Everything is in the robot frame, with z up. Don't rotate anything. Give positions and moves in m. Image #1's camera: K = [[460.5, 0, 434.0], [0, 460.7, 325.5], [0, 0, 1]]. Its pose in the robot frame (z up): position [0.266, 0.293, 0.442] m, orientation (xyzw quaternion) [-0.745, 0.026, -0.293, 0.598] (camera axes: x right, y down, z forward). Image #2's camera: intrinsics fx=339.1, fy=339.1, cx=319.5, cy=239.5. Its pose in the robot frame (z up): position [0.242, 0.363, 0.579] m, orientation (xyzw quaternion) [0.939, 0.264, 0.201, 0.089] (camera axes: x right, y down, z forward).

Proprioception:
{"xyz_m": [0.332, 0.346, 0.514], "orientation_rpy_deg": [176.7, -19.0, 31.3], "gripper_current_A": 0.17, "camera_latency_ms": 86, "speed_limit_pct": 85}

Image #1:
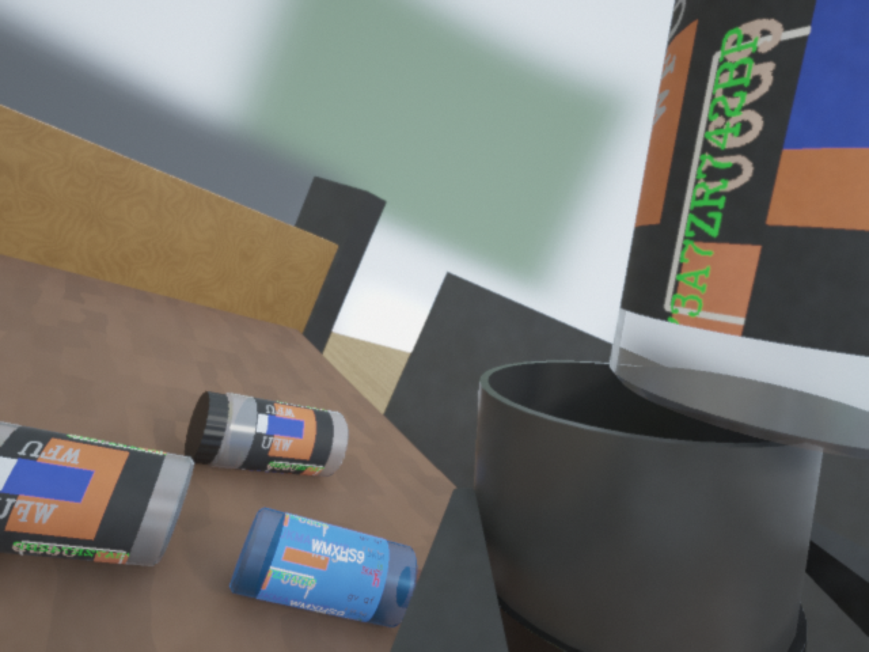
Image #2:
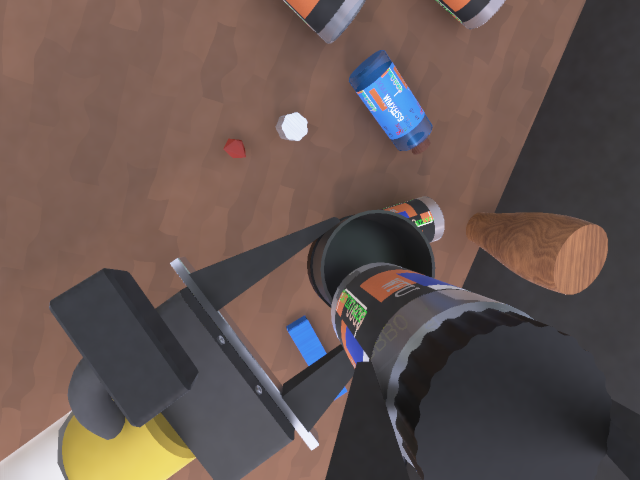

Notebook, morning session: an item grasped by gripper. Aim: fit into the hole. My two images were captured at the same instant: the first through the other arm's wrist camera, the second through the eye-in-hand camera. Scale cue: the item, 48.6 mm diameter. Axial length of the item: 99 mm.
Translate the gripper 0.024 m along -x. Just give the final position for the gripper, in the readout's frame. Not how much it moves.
[0.308, 0.346, 0.514]
